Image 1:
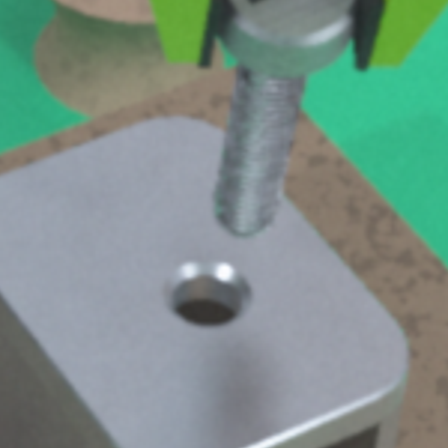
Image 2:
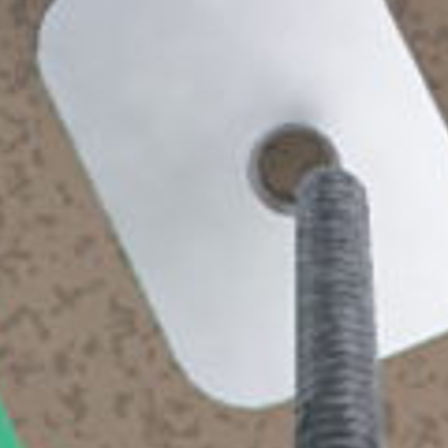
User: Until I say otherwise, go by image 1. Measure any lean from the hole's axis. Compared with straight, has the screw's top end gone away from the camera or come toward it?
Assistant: Toward

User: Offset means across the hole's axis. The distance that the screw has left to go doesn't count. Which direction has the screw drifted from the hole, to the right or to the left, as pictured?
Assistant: It has drifted to the right.

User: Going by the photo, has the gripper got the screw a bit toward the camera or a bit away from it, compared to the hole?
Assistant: A bit away from the camera, 2.0 mm.

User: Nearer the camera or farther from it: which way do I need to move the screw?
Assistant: Nearer the camera.

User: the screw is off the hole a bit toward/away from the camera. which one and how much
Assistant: away, 2.0 mm

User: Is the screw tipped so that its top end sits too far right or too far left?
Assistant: right

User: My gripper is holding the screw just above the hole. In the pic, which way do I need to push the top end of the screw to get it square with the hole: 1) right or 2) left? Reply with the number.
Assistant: 2
